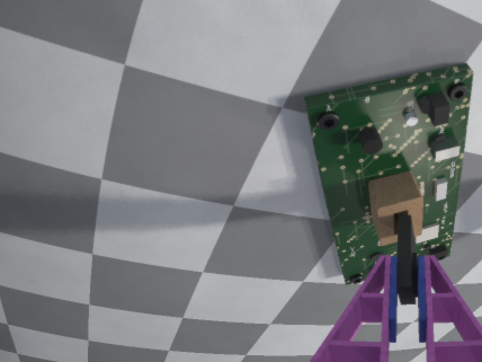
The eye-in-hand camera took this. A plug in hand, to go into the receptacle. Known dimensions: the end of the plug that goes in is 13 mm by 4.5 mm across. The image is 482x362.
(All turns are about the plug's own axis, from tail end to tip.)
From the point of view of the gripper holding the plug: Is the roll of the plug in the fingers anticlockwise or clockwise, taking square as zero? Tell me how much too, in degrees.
5° anticlockwise

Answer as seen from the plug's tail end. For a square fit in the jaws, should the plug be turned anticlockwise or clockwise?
clockwise

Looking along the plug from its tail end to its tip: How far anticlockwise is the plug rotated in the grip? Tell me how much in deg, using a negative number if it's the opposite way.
5
